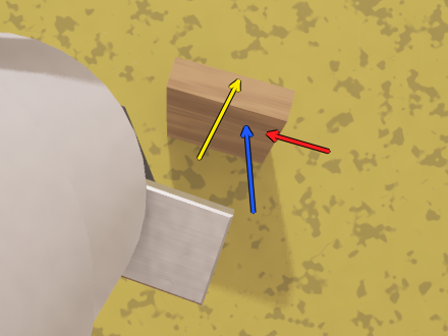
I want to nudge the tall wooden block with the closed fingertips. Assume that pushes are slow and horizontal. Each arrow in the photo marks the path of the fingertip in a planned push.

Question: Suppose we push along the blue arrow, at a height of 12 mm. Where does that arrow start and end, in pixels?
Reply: From [253, 211] to [246, 127]

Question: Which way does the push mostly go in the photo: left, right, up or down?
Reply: up

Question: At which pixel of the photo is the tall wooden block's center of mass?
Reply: [223, 116]

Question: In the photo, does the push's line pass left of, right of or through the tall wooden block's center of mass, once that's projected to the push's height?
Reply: Right of it

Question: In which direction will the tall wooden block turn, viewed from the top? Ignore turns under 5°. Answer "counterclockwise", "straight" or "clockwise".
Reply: counterclockwise
